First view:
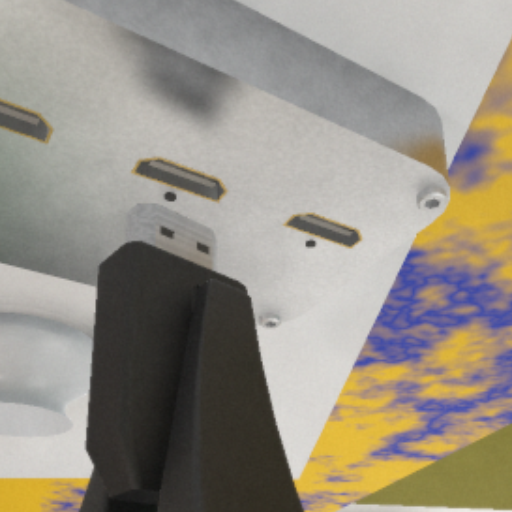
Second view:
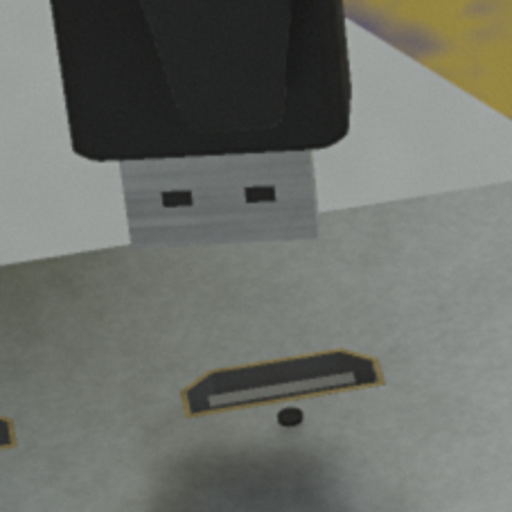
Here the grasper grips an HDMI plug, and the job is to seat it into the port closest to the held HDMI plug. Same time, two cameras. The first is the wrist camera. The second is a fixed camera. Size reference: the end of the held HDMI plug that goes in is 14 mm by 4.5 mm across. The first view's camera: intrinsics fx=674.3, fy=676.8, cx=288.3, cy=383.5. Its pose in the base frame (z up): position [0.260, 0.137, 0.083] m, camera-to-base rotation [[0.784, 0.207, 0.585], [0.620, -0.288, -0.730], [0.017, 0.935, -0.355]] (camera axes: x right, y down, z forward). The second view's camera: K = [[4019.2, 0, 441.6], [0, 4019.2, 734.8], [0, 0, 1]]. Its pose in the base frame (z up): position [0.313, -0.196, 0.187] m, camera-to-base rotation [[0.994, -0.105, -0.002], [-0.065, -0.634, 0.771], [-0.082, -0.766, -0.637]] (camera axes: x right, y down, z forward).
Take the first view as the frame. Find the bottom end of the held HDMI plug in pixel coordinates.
[176, 222]
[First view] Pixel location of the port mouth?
[183, 178]
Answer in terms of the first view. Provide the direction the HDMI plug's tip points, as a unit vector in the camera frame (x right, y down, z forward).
[-0.04, -0.93, 0.37]
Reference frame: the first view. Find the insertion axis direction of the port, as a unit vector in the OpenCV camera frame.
[-0.02, -0.93, 0.35]
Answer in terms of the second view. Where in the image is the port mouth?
[280, 380]
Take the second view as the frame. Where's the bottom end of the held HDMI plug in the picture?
[226, 230]
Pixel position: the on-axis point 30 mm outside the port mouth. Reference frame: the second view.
[235, 34]
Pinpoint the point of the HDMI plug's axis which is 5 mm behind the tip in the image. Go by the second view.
[219, 172]
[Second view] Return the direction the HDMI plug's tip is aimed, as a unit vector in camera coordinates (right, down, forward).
[0.07, 0.78, 0.62]
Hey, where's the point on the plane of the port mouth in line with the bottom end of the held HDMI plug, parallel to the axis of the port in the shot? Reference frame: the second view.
[243, 356]
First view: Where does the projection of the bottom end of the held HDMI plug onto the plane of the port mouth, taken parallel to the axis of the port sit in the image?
[180, 159]
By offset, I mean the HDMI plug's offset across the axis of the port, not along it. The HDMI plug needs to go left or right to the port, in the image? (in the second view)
Right
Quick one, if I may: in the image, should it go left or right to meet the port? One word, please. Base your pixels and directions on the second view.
right
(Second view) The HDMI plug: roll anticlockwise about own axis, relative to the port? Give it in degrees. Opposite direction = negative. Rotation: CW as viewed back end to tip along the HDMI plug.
-11
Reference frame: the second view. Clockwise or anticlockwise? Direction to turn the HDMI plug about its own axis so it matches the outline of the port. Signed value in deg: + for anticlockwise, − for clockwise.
11
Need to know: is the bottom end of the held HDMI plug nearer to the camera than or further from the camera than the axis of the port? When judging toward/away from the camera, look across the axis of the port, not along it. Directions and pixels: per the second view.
further
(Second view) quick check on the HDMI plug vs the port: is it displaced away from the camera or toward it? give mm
away from the camera, 3.9 mm
